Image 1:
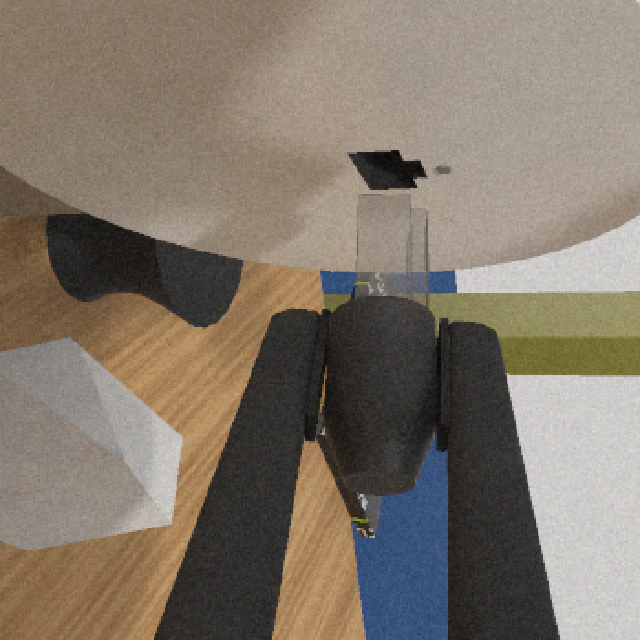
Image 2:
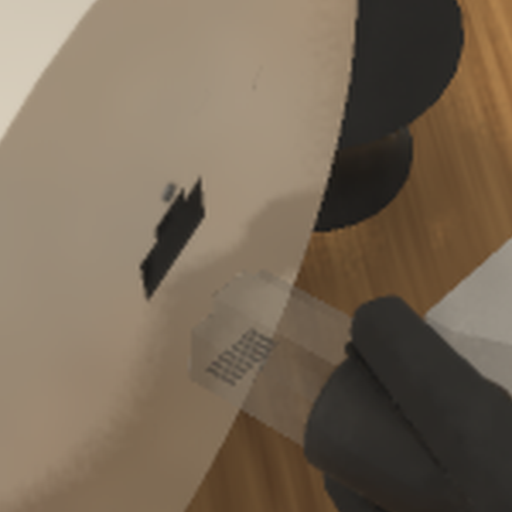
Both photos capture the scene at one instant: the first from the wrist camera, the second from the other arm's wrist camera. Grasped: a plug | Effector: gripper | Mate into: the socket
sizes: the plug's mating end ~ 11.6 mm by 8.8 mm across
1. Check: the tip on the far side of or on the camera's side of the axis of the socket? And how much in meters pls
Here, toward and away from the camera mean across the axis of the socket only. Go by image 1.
Camera's side, 0.0081 m

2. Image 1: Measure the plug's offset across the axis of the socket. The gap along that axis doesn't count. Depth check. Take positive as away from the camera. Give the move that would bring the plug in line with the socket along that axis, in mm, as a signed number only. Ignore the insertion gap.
+8.1

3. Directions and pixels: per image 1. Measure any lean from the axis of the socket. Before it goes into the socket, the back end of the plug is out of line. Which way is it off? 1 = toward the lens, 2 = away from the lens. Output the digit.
1

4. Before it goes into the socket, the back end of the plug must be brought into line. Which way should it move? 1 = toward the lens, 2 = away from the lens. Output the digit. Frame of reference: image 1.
2

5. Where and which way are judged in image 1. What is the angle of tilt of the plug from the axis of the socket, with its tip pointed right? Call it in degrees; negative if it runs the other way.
-3.1

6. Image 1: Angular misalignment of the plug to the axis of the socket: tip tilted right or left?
Left

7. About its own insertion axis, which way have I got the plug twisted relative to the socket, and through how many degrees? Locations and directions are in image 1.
Clockwise, through 15.7 degrees.
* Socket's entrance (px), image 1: (383, 171)
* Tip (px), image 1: (383, 218)
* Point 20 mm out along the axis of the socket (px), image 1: (372, 305)
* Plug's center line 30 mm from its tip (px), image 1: (380, 447)
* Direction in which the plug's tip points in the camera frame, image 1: [0.01, -0.84, 0.55]
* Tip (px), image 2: (225, 322)
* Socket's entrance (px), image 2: (173, 240)
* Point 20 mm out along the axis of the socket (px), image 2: (344, 315)
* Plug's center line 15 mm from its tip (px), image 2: (348, 393)
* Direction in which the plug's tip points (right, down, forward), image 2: [-0.81, -0.45, 0.37]
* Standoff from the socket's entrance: 0.0106 m
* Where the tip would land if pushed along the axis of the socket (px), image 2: (133, 281)
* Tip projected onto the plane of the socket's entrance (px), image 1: (389, 145)
